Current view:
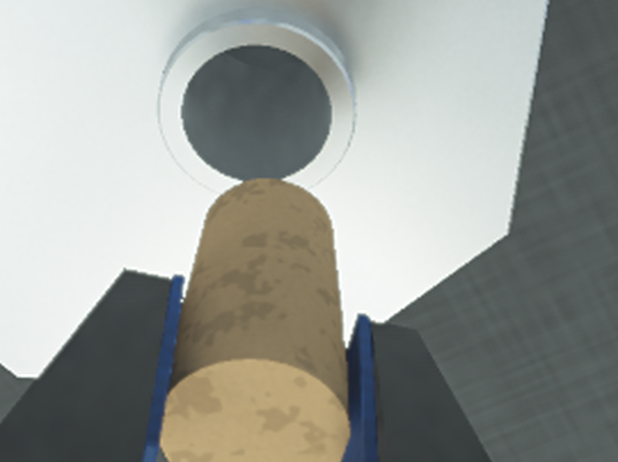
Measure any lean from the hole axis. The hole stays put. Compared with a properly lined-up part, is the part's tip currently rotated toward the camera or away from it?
The tip is rotated 3° toward the camera.
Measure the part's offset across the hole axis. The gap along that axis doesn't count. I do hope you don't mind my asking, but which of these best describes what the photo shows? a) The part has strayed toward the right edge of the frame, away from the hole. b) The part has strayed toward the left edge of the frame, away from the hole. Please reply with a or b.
a
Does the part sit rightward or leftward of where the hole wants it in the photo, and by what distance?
Rightward, 2.7 mm
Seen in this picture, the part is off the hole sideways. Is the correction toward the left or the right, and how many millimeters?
Toward the left, 2.7 mm
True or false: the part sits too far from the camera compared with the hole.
True
